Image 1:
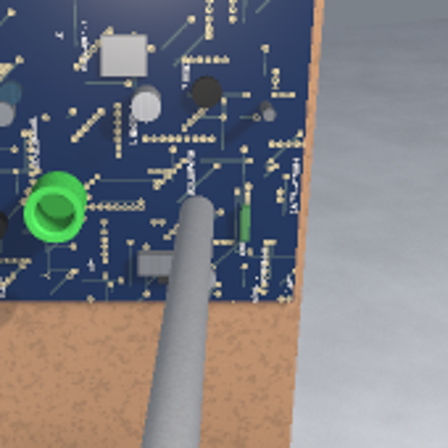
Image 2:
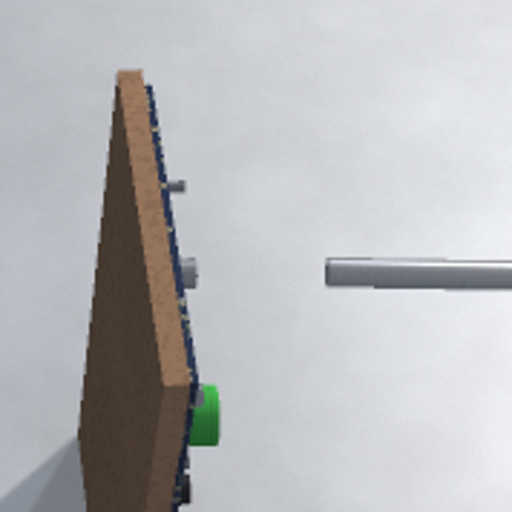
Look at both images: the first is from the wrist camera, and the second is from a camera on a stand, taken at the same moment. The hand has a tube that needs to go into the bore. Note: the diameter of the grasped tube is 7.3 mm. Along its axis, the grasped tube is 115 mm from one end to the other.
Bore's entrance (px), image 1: (53, 215)
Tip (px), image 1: (197, 212)
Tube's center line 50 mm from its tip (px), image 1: (185, 314)
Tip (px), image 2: (327, 272)
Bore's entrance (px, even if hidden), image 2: (215, 414)
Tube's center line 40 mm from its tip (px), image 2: (498, 275)
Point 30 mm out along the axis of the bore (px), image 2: (343, 410)
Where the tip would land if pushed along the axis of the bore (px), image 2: (202, 276)
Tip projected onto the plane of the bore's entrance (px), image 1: (192, 171)
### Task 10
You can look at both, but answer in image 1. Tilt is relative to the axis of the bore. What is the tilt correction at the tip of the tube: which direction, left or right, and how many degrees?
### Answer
Left, 4°
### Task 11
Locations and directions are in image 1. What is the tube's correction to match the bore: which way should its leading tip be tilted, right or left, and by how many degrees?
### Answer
Left, 4 degrees
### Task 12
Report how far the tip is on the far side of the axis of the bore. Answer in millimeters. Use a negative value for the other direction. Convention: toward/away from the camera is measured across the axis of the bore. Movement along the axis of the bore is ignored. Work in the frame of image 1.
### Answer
-15
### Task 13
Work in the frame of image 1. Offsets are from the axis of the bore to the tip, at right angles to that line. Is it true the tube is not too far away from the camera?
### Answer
Yes
